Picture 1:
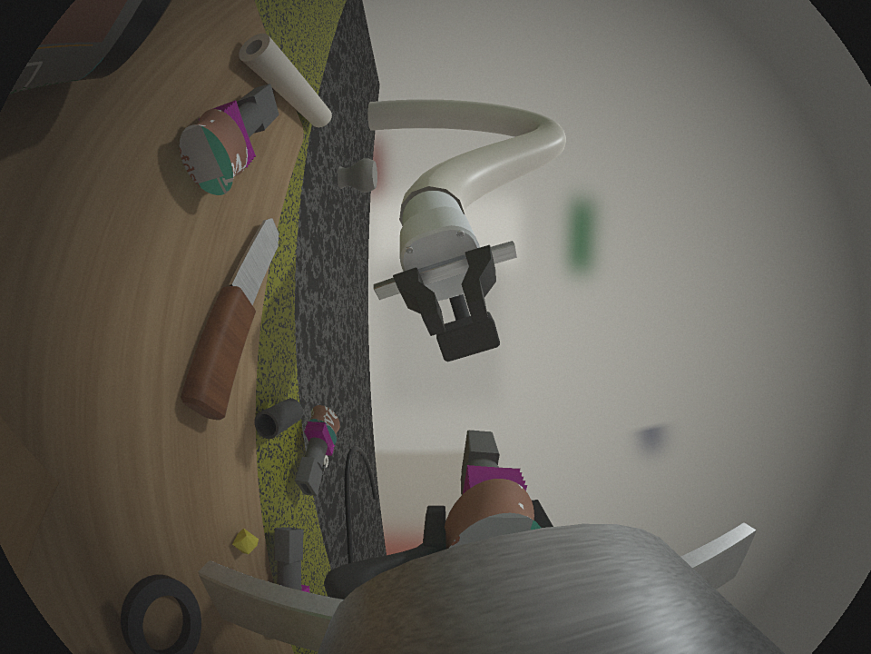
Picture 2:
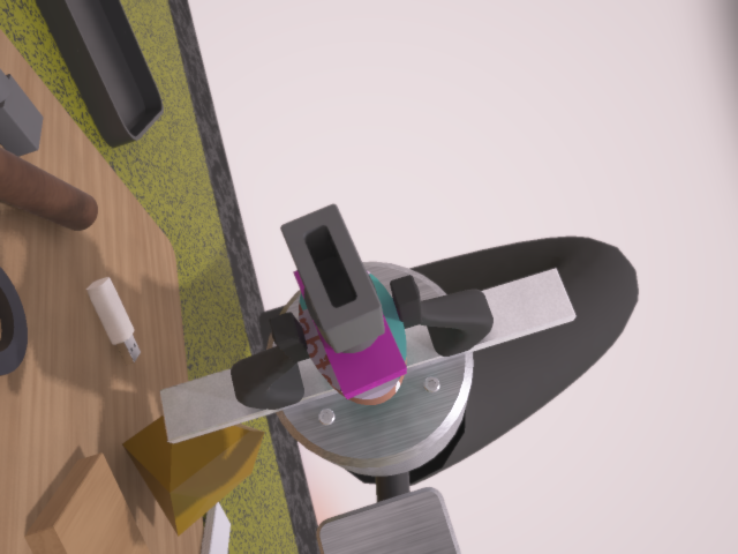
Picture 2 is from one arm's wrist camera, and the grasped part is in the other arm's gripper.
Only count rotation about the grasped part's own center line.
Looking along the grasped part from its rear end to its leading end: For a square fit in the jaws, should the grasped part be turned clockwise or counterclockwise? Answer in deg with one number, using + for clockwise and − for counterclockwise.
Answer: -7

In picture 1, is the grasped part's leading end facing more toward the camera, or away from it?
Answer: away
